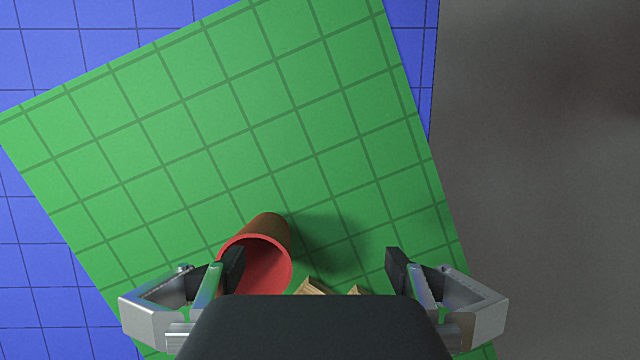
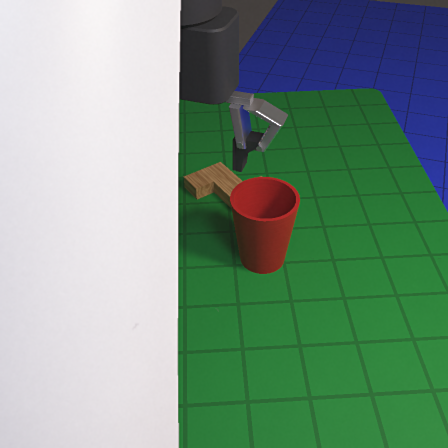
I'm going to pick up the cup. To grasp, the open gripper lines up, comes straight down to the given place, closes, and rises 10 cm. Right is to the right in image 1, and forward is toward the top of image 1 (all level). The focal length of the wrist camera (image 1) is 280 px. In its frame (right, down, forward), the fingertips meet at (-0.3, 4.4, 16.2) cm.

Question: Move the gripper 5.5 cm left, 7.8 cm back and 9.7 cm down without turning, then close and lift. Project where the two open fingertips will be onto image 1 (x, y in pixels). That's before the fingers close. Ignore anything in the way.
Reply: (218, 281) and (301, 281)

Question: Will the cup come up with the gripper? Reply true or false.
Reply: false
